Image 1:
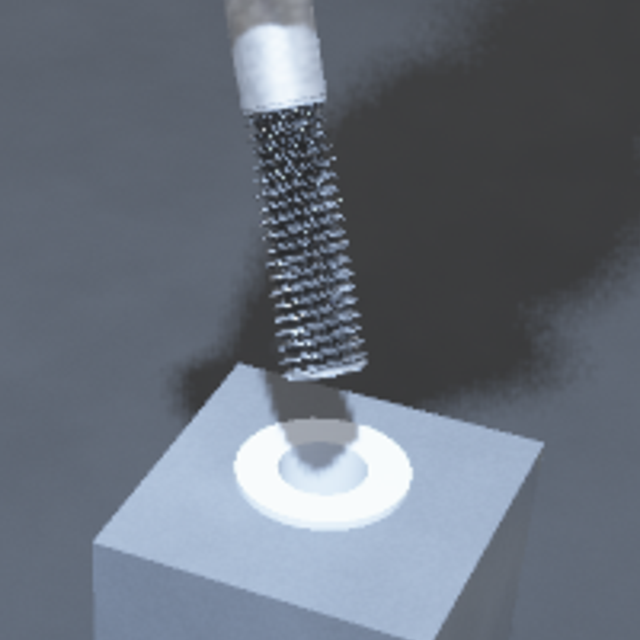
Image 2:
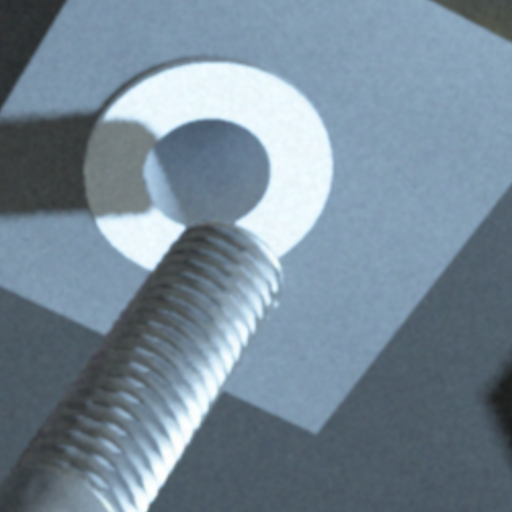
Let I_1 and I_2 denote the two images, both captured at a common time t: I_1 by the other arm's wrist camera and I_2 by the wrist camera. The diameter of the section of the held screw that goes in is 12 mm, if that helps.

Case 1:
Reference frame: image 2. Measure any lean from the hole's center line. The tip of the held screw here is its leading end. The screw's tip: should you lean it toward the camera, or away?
away

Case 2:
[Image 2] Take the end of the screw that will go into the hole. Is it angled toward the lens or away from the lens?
Toward the lens

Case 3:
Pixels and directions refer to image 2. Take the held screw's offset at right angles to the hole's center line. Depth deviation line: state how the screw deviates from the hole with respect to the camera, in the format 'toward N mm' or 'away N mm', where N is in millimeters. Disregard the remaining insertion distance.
away 1.0 mm

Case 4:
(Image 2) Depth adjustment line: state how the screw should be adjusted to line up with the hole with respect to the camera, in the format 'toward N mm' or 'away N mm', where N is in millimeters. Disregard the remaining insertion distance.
toward 1.0 mm

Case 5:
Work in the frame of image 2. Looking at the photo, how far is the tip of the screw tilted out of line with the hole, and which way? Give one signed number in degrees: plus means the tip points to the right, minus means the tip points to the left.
29°

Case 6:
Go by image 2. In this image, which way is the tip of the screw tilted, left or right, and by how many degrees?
Right, 29 degrees
